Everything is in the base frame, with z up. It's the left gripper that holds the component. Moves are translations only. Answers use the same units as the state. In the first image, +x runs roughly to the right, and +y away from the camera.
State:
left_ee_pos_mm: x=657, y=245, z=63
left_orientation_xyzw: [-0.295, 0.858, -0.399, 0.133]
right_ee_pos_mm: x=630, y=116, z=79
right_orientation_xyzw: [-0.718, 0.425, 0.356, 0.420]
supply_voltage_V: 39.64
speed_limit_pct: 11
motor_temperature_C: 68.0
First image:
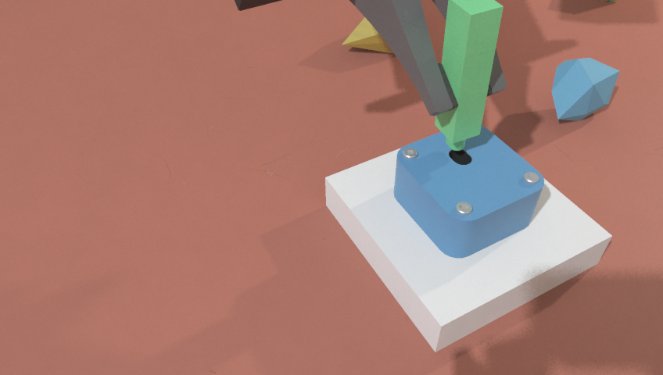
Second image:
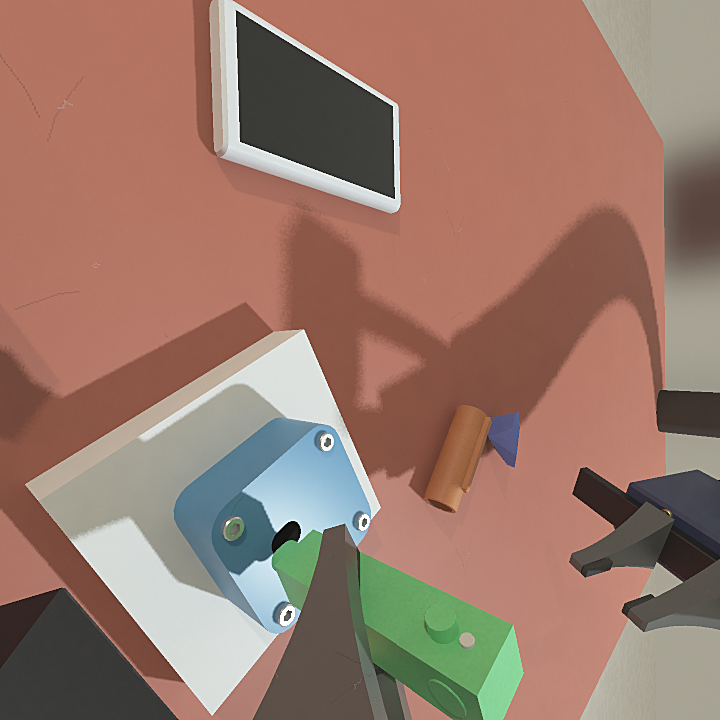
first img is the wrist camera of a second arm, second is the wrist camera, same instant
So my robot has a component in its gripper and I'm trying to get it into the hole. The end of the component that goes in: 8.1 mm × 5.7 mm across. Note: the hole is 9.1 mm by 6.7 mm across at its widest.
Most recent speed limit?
11%
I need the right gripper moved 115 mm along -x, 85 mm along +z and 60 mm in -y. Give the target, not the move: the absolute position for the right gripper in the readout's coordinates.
x=515, y=56, z=164
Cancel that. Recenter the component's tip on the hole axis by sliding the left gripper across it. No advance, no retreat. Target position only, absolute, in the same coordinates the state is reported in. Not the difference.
x=659, y=242, z=63
